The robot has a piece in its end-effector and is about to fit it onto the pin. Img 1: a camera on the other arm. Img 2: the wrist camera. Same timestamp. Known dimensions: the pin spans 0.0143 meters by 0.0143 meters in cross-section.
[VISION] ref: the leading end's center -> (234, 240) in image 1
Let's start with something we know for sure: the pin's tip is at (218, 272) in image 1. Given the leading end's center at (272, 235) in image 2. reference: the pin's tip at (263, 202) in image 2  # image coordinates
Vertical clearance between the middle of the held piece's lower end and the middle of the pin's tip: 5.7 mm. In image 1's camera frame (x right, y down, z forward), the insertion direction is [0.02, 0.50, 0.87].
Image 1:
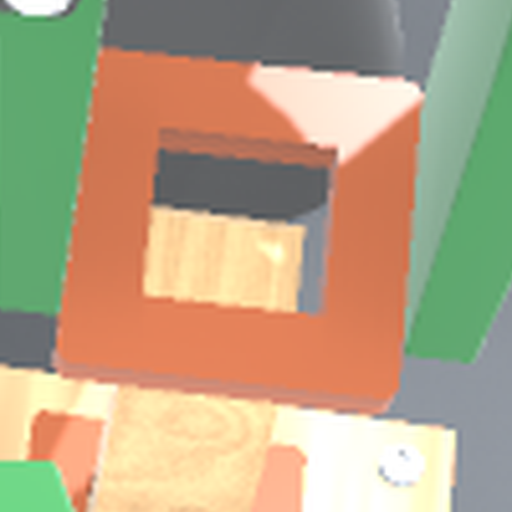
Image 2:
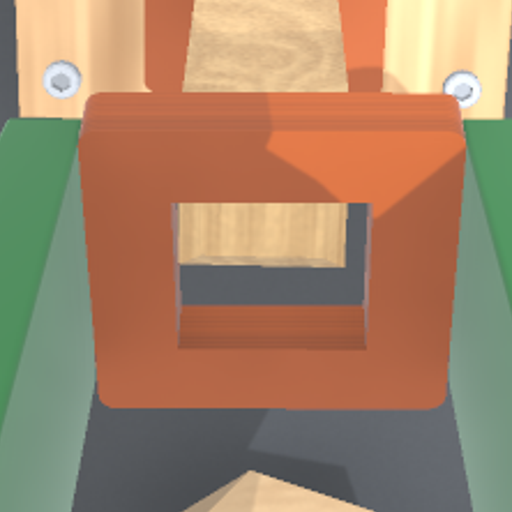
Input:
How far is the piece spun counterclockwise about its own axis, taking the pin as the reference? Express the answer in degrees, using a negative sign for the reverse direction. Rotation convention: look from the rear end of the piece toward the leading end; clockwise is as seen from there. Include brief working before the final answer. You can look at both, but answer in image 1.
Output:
Across its leading end, its midline runs from (69, 221) to (402, 259)
Matched to the pin, that would run from (69, 217) to (401, 263)
So it's rolled about 1° counterclockwise
Final answer: 1
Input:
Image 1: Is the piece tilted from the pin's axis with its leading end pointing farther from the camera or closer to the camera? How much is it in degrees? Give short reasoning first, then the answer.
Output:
If it were straight, the piece would be seen about 32° from end-on
It's seen about 20° from end-on
Its rear end leans 32 - 20 = 12° closer to the camera, so its leading end points farther from the camera
Final answer: 12 degrees farther
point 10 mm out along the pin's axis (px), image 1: (232, 213)
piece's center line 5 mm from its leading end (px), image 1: (240, 221)
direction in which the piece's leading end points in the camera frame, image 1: [0.05, 0.31, 0.95]
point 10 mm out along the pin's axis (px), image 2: (262, 261)
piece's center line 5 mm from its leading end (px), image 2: (272, 277)
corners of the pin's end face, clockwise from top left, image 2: (202, 145), (327, 148), (322, 258), (201, 255)
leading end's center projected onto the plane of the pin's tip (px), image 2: (272, 202)
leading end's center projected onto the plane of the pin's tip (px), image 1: (227, 274)
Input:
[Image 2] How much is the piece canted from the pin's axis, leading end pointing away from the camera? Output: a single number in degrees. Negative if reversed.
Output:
-12
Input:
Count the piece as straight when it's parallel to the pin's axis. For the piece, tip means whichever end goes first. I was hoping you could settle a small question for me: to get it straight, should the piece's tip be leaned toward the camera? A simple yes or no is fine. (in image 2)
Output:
No
